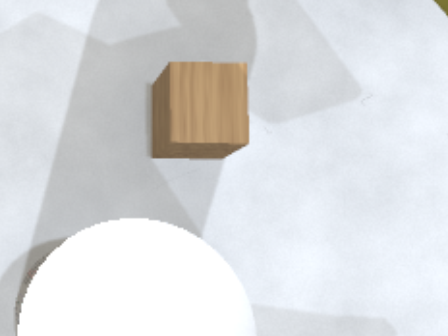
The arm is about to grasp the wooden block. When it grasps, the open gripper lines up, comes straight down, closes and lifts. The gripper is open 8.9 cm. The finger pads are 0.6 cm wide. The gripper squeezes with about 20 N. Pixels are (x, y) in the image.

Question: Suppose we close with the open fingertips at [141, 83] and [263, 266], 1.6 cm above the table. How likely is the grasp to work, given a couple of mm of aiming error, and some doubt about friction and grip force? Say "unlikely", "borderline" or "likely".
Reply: borderline
